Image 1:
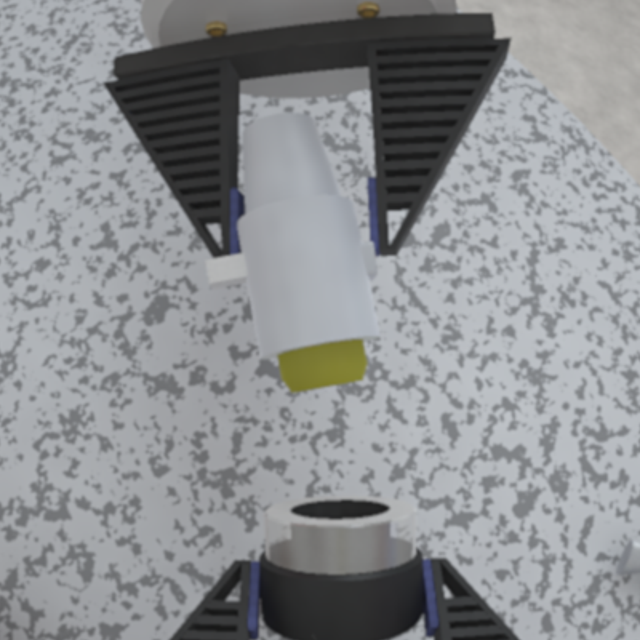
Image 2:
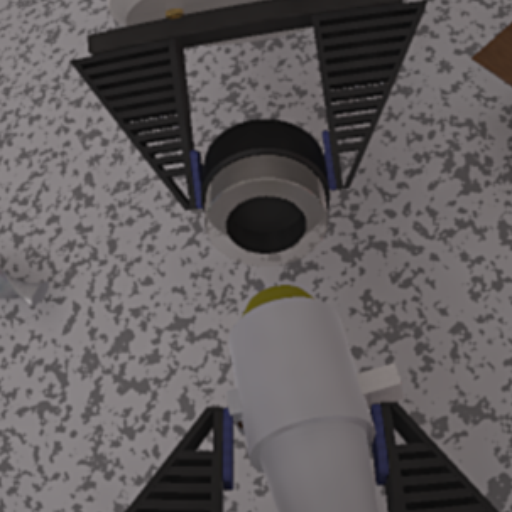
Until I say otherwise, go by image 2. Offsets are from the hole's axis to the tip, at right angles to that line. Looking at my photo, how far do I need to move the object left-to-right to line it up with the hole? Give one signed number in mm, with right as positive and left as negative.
-2.3 mm
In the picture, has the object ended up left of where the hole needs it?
No
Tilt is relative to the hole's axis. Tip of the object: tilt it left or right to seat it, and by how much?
Right by 8.9°
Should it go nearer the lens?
Yes
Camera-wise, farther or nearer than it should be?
Farther
